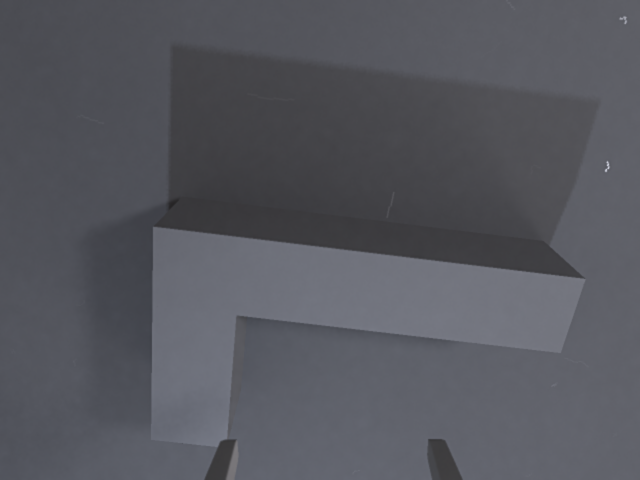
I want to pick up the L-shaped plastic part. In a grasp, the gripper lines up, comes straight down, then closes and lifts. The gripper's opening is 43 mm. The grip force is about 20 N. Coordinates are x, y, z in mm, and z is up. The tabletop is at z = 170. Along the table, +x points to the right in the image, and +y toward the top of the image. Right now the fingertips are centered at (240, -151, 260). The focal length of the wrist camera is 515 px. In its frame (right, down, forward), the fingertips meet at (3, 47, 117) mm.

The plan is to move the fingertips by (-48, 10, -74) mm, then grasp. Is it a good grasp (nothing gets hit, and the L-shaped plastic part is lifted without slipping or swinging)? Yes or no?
No

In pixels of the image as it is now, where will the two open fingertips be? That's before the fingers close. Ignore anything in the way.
(134, 270) and (255, 269)

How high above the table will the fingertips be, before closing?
16 mm
